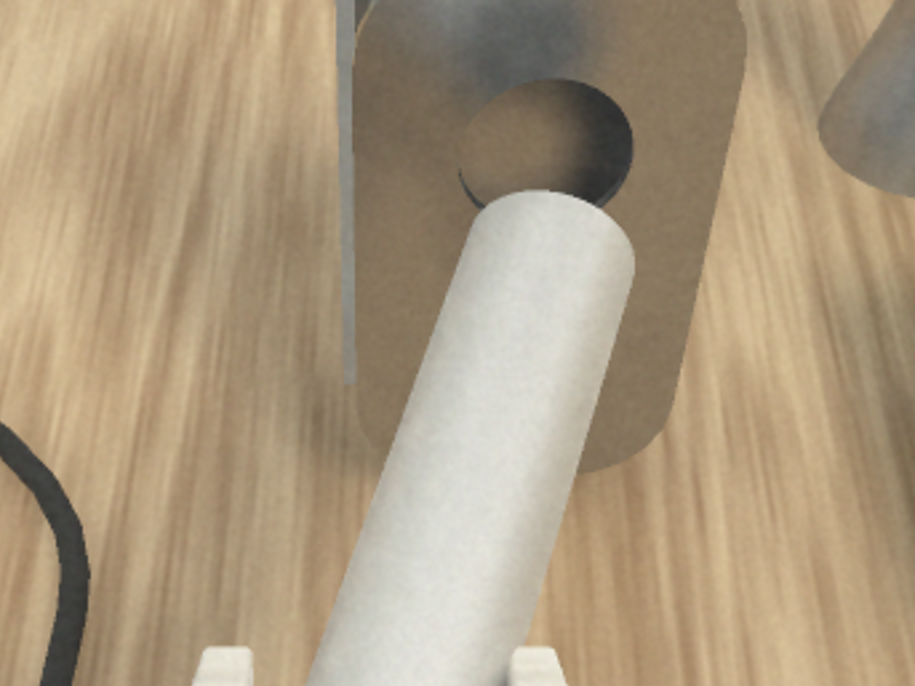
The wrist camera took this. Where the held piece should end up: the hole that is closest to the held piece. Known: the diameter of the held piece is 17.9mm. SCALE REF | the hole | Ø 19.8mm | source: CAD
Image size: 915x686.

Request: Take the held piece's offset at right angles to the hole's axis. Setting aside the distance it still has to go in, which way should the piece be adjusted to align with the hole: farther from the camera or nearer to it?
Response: Farther

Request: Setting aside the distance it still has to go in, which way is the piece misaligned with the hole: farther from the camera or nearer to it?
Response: Nearer

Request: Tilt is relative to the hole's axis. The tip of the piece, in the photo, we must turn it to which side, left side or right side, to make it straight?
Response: left

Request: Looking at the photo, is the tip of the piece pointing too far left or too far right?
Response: It's pointing too far right.

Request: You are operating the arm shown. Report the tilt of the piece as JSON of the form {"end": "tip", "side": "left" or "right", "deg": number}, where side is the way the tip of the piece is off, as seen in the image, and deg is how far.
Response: {"end": "tip", "side": "right", "deg": 17.8}

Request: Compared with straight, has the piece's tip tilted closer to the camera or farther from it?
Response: Closer to the camera.

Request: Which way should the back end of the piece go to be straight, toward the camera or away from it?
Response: Toward the camera, by 5.7°.

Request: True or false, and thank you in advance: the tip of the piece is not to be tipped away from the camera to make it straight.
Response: False
